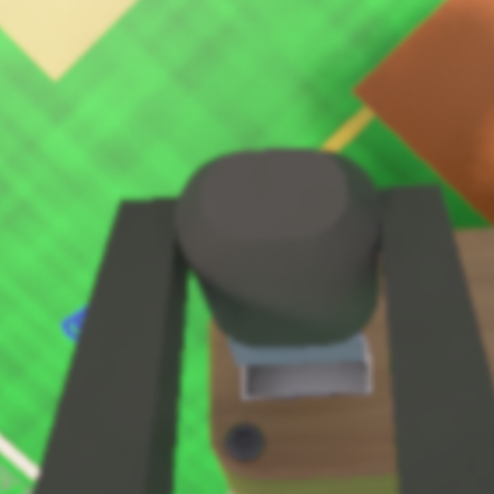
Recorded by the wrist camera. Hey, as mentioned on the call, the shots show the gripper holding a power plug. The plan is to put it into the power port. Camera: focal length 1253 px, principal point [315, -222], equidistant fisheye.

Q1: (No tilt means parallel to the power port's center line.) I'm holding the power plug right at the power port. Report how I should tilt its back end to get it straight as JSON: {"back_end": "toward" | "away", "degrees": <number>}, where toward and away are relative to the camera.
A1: {"back_end": "away", "degrees": 6.8}
